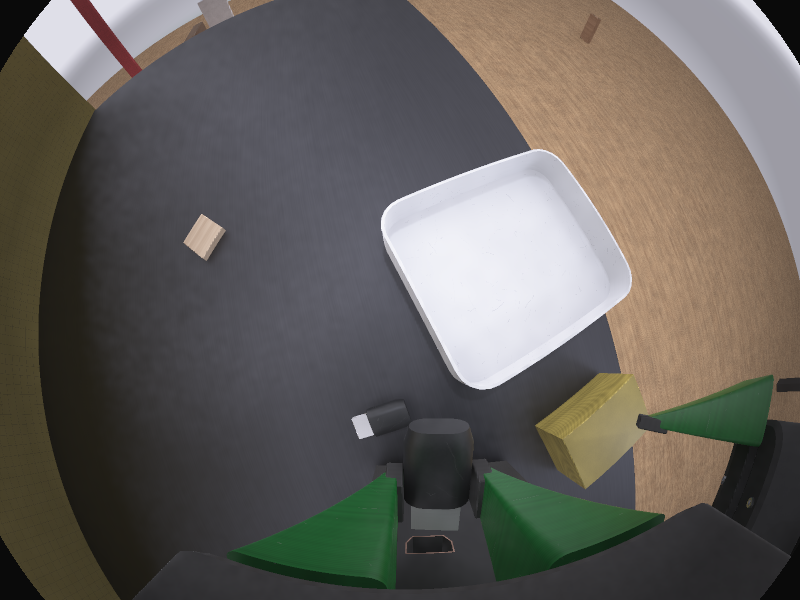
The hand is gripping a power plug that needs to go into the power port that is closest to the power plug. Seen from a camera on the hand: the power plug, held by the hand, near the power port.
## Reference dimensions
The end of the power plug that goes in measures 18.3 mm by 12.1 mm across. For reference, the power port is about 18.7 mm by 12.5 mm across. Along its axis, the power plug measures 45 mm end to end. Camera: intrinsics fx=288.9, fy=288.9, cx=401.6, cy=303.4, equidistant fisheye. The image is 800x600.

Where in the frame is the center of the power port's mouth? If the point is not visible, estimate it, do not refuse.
[429, 544]
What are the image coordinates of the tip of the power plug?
[435, 521]
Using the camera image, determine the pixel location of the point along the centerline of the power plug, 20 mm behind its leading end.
[437, 483]
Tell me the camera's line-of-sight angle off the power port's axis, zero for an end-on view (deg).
53
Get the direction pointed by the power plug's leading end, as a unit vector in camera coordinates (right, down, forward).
[0.01, 1.00, -0.02]
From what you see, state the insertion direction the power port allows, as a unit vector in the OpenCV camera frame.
[-0.01, 0.98, -0.18]
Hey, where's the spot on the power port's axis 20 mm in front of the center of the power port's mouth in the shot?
[430, 507]
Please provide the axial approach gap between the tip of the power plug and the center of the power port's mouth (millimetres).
13
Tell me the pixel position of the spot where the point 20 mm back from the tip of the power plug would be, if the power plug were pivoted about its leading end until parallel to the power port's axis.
[437, 479]
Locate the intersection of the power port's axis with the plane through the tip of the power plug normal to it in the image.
[430, 521]
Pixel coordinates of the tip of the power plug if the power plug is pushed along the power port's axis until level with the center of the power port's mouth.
[433, 544]
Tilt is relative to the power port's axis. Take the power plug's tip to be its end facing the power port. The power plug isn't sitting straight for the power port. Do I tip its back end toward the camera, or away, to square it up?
Away
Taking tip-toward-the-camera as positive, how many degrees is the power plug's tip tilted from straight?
-9 degrees
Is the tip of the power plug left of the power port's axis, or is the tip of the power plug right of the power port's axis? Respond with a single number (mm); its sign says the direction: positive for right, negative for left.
2
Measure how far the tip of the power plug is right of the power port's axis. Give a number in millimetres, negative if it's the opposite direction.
2
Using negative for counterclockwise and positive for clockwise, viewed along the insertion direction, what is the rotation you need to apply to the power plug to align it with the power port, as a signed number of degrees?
-7°
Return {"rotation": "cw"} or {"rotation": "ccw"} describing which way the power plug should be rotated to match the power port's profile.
{"rotation": "ccw"}
